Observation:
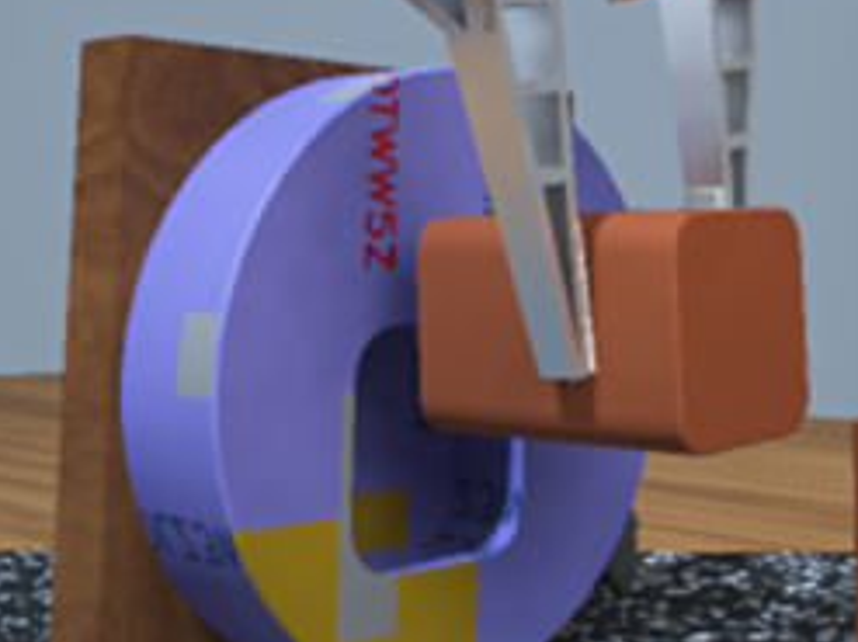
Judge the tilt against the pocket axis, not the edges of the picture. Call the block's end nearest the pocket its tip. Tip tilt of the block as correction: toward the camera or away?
As correction, the tip should be tilted 2° away from the camera.

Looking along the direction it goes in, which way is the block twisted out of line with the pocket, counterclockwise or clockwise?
It's twisted 3° counterclockwise out of line.

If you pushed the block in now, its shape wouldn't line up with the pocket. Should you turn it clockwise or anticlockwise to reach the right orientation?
Turn it clockwise.

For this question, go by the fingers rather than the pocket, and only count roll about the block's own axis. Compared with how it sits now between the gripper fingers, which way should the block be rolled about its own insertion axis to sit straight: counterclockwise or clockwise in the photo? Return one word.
counterclockwise

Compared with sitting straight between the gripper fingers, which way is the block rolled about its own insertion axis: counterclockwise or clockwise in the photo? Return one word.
clockwise

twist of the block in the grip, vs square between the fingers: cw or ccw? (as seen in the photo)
cw

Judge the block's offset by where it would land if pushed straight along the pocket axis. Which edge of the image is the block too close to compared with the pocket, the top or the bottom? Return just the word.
top

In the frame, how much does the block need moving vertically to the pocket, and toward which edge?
21 mm, toward the bottom edge

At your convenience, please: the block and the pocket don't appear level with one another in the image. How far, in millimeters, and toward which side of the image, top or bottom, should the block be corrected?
Toward the bottom, 21 mm
